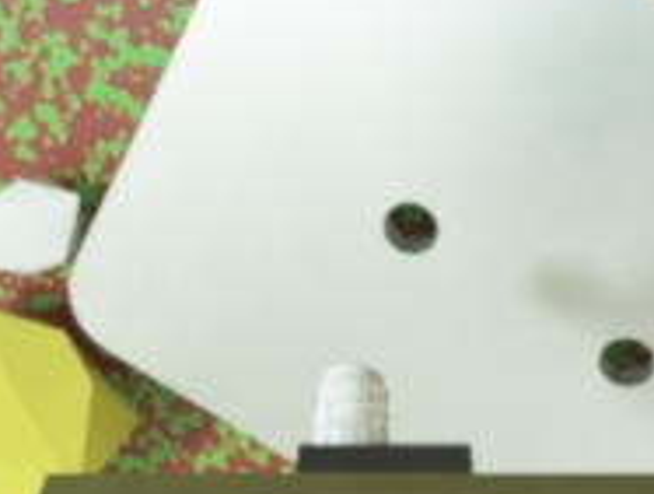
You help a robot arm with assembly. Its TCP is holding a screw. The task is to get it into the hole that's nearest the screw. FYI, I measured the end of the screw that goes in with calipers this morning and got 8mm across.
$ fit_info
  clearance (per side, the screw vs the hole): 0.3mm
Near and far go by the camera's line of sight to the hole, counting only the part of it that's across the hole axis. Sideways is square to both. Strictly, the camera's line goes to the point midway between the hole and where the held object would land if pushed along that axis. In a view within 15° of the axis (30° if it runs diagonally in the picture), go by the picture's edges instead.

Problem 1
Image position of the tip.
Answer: x=354, y=389

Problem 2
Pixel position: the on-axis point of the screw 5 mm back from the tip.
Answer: x=353, y=415

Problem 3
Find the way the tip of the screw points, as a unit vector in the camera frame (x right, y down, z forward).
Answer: [0.00, -0.50, 0.87]

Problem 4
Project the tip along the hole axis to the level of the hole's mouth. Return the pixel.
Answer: x=428, y=229

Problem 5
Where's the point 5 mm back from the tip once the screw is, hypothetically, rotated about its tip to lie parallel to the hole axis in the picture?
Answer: x=343, y=413

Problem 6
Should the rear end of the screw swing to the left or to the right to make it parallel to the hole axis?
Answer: left

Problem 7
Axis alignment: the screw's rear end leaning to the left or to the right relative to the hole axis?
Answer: right

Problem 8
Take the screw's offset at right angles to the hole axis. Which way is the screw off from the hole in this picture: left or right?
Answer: right

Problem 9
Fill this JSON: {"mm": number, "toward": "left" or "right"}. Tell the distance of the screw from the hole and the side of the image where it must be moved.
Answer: {"mm": 2, "toward": "left"}

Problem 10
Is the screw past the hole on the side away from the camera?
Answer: No

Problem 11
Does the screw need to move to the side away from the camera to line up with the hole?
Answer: Yes
